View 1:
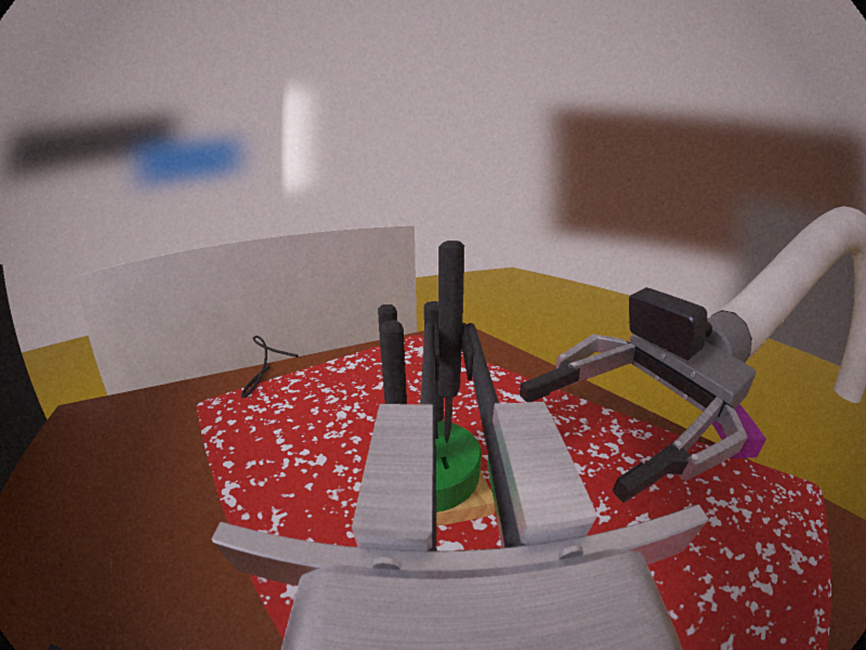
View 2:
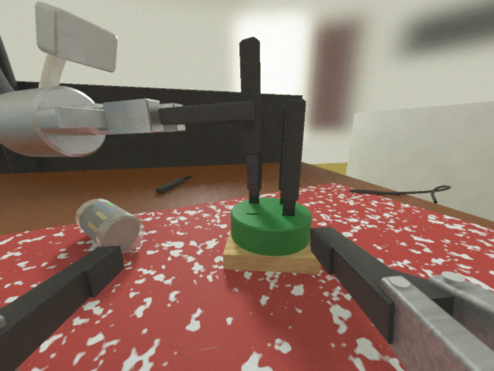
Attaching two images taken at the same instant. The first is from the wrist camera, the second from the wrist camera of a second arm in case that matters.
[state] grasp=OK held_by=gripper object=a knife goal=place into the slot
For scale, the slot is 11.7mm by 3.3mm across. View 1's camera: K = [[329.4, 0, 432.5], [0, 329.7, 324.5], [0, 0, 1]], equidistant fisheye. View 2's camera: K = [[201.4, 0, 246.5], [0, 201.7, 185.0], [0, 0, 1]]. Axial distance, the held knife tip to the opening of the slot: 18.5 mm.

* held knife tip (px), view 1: (447, 440)
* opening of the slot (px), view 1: (445, 462)
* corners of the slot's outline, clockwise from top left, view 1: (440, 457), (445, 456), (450, 468), (444, 469)
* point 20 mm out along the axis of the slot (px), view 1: (445, 438)
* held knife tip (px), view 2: (253, 194)
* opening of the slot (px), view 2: (252, 214)
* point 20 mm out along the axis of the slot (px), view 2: (253, 192)
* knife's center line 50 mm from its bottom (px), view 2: (251, 135)
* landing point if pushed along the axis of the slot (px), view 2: (252, 214)
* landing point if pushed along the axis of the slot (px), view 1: (447, 462)
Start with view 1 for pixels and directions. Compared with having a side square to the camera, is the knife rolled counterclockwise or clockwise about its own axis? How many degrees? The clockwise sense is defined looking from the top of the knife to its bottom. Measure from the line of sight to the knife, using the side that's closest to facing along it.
clockwise, 12°
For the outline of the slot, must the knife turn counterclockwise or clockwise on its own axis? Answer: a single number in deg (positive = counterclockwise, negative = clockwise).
27
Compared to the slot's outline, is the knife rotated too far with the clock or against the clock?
with
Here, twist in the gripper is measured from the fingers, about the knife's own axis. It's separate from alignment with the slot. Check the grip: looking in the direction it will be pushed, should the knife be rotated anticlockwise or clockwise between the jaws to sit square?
It should be rotated anticlockwise between the jaws.
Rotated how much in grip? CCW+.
-16°
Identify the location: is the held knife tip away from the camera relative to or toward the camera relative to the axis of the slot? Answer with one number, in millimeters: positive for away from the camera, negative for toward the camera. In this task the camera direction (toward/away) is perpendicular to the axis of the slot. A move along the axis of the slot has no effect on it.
1
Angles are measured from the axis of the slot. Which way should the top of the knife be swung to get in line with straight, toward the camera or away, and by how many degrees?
Away from the camera, 2°
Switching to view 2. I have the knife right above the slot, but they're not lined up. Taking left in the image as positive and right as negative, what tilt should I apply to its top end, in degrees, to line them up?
-2°
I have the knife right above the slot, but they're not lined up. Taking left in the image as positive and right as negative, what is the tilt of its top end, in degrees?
2°
